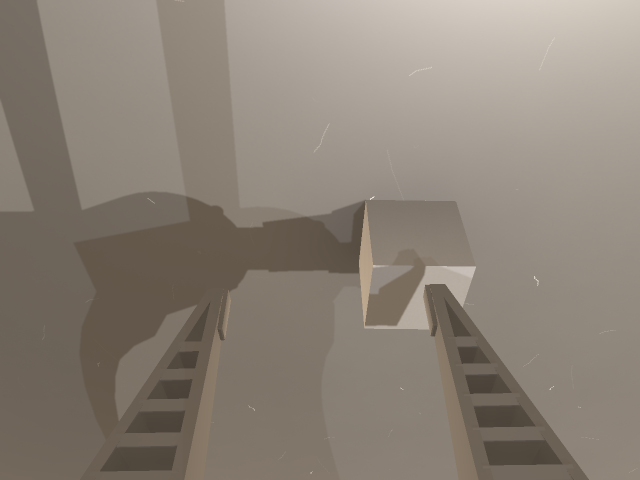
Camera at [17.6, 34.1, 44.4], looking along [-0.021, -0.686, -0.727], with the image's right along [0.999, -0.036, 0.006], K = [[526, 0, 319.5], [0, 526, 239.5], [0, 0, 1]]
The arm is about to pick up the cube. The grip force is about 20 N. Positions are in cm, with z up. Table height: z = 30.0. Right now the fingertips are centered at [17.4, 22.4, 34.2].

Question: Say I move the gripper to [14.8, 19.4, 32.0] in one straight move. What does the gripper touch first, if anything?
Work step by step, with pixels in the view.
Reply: Path of the gripper's tip: [326, 292] to [254, 303]
Height above the table: 4.2 cm to 2.0 cm
After 2.2 cm, a finger hits the cube at [378, 291].
Answer: The cube
